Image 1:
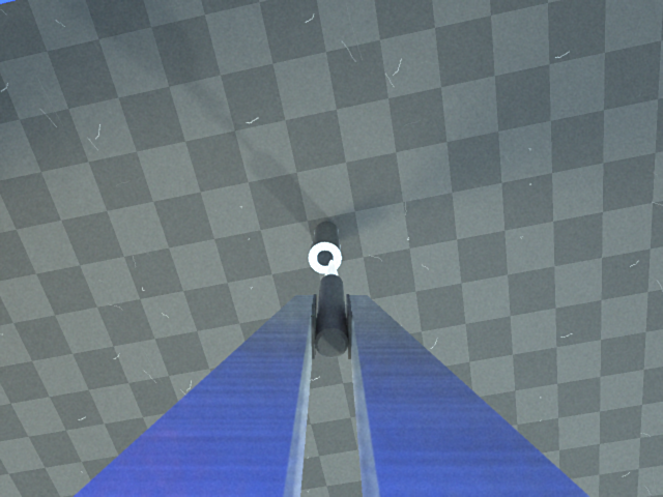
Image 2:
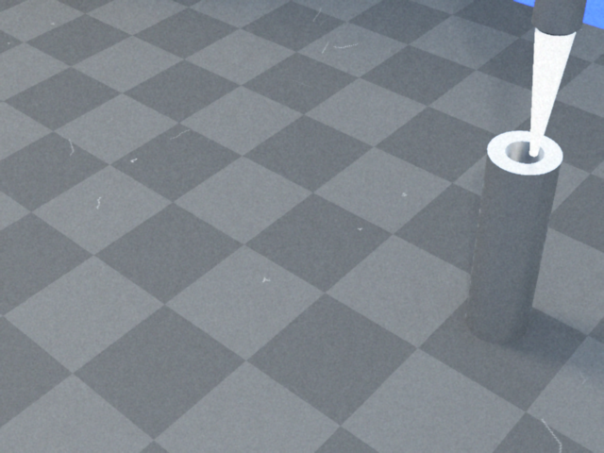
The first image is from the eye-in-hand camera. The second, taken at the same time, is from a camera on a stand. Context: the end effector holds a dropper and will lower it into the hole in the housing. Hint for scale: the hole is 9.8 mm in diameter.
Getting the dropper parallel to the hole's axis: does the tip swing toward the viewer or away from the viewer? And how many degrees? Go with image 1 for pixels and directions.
0.0°
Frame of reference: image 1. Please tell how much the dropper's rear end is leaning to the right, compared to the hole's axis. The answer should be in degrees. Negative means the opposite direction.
0.0
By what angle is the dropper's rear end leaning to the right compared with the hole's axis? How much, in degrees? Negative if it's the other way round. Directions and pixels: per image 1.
0.0
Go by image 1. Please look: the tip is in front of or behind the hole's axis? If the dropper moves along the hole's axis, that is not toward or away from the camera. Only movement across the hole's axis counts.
Behind
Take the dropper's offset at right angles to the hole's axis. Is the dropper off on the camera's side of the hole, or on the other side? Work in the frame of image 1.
the other side
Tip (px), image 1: x=331, y=261
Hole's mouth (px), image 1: x=325, y=258
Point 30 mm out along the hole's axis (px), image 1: x=323, y=276
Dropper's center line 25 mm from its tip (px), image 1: x=331, y=277
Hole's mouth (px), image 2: x=524, y=152
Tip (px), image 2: x=533, y=153
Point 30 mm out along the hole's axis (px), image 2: x=542, y=44
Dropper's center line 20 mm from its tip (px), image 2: x=546, y=82
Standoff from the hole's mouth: 2.1 mm
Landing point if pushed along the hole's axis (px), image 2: x=532, y=161
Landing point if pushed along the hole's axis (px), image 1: x=331, y=260
